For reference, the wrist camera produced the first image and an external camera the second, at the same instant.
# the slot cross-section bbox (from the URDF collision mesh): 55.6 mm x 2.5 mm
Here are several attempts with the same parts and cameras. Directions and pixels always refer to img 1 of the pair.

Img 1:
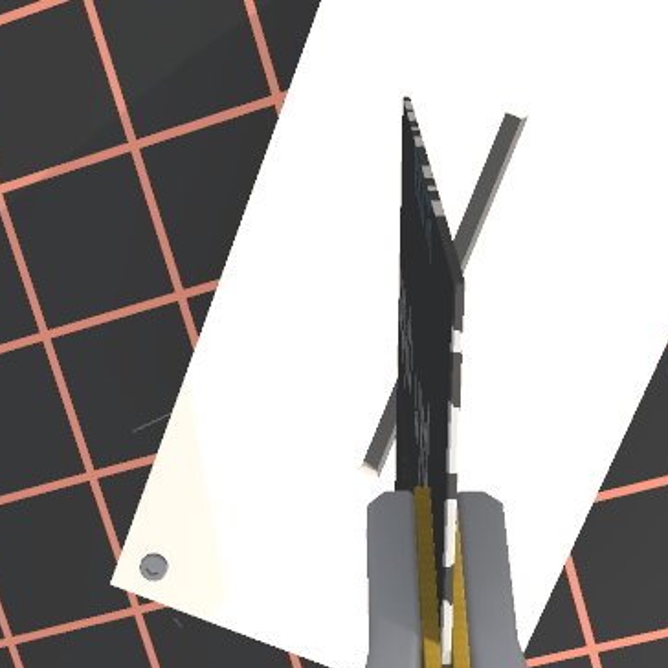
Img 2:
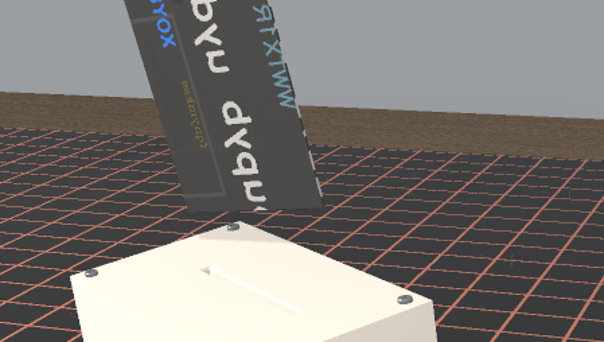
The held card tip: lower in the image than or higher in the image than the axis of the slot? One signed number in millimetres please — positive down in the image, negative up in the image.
-3
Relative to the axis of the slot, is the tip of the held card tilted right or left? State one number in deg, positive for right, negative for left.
-2.9
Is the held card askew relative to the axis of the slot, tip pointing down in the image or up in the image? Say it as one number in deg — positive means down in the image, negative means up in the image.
-6.5
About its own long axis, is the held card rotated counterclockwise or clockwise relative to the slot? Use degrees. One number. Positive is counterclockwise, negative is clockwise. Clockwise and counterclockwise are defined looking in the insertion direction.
20.9
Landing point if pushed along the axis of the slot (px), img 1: (402, 279)

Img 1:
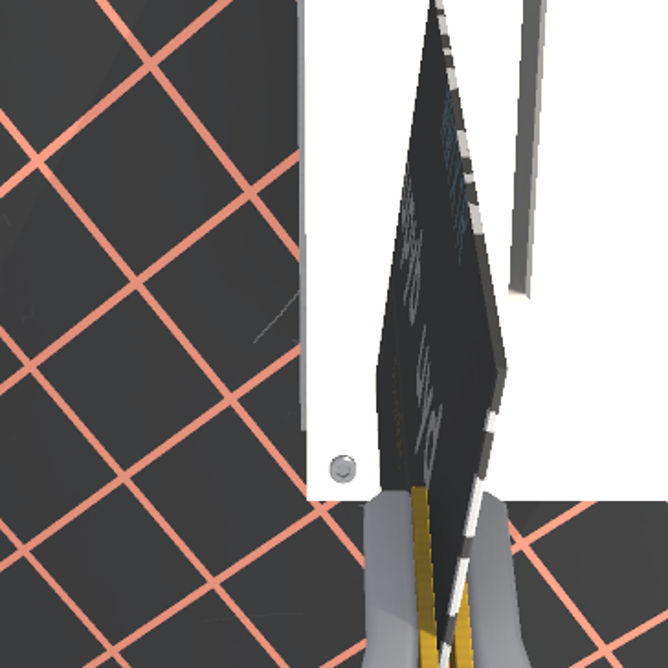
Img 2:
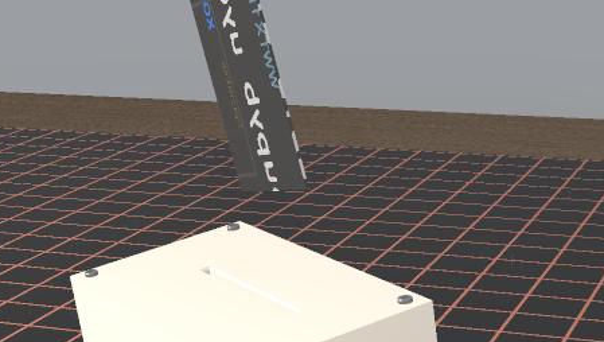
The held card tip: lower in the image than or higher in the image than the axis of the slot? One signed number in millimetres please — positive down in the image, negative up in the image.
8
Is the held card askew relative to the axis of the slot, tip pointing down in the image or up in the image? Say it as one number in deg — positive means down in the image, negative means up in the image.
-13.3
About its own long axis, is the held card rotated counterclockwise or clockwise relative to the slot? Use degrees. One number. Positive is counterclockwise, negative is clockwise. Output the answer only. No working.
-5.9
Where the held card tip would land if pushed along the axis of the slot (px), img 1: (396, 158)

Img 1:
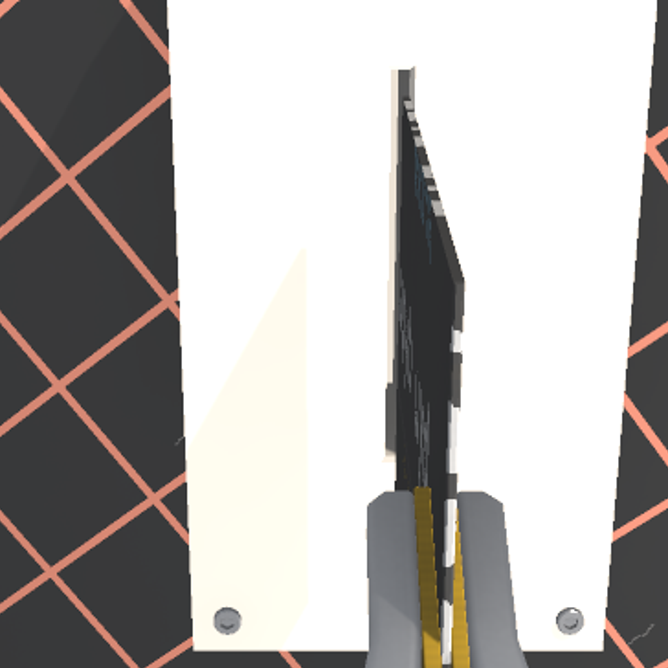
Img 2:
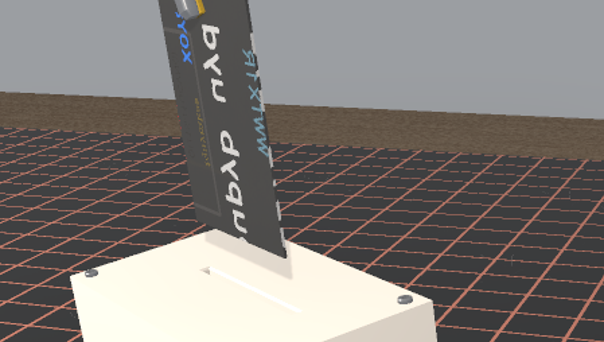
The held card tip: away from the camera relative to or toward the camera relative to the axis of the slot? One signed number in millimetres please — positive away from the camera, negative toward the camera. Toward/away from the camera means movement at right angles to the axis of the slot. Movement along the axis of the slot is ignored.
0
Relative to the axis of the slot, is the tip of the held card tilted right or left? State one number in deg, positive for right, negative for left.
0.0
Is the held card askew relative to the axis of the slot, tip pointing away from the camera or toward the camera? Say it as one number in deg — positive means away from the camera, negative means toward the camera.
0.0
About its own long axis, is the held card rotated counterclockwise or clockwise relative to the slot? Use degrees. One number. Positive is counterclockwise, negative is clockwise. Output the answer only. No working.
0.0
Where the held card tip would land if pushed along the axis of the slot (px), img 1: (396, 274)

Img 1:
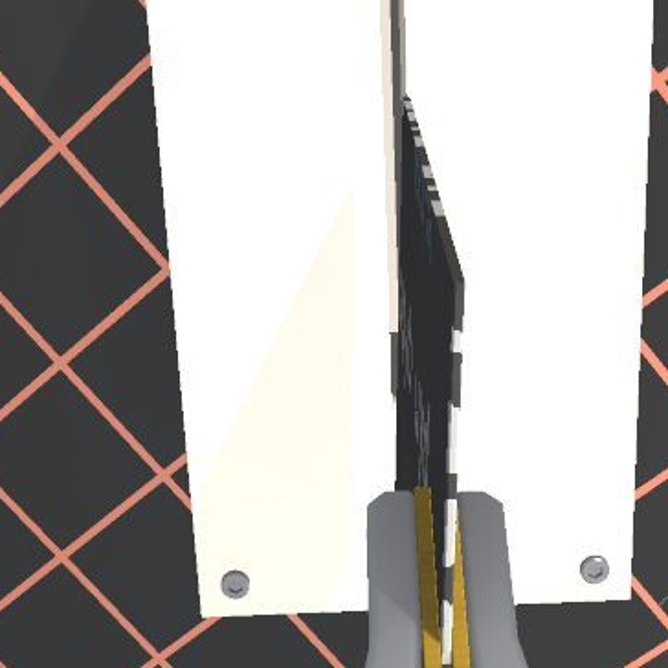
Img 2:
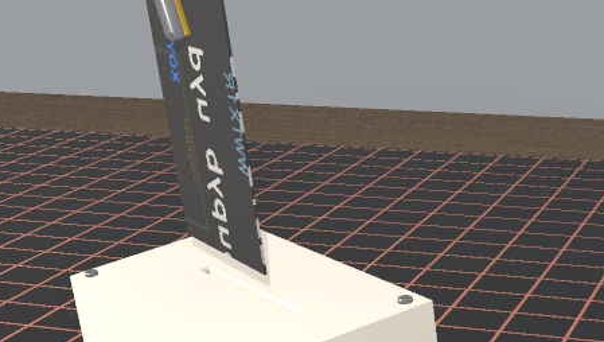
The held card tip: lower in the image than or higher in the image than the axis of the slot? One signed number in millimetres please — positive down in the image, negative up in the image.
11
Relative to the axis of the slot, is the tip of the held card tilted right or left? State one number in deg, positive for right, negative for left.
0.0
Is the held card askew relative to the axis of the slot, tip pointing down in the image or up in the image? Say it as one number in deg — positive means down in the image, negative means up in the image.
0.0
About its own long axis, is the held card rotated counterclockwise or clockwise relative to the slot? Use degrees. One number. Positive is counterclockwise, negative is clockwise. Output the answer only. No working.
-2.7
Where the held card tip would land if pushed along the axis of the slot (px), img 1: (398, 288)
